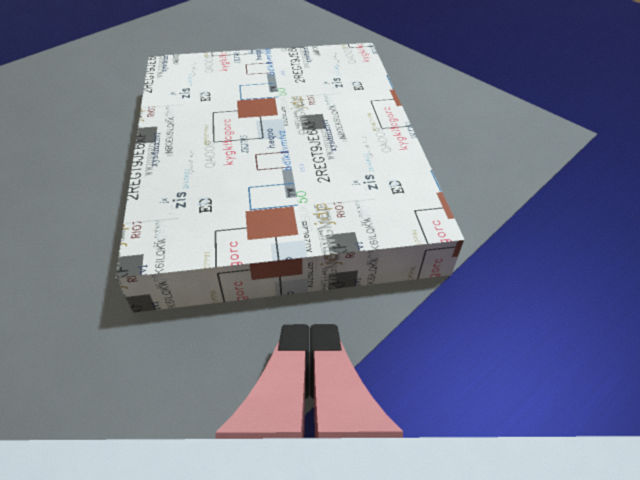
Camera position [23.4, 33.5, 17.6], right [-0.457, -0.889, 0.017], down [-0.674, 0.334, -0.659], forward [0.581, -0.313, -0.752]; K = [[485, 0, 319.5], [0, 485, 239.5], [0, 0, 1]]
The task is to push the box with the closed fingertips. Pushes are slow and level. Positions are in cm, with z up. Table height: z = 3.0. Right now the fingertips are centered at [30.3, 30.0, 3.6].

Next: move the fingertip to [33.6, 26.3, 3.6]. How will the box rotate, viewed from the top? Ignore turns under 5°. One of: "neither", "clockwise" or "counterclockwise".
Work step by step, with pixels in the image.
The push goes from [309, 346] to [359, 238].
In the image, it goes mostly up.
The center of mass is at [277, 149]. Projected to the push's height, it's at [278, 157].
The push's line passes right of the center of mass.
Pushing up, right of the center of mass, turns it counterclockwise.
Answer: counterclockwise
